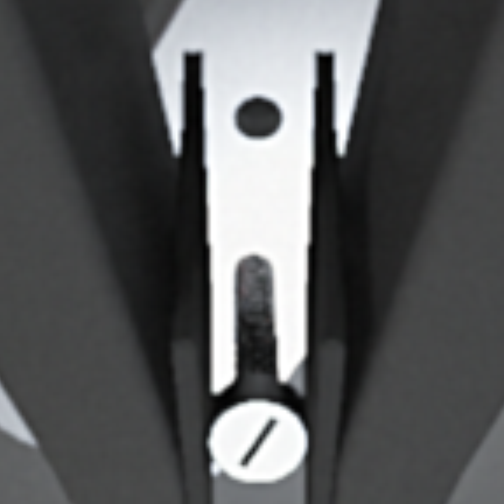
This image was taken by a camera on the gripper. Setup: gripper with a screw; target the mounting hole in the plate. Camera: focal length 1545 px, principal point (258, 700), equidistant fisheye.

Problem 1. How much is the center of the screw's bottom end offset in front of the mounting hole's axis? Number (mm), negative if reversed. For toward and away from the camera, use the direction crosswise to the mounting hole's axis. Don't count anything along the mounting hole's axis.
-1

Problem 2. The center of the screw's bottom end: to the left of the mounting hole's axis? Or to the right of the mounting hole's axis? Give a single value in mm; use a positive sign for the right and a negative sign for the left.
0

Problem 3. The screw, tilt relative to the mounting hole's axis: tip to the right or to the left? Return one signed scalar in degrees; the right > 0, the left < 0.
-1
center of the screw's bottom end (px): (253, 270)
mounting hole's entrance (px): (258, 118)
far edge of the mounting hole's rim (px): (258, 142)
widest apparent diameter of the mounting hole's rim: 53 px
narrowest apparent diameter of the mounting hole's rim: 47 px
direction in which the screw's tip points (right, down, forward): [-0.02, -0.69, 0.73]
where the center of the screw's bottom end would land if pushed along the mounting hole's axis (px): (254, 123)
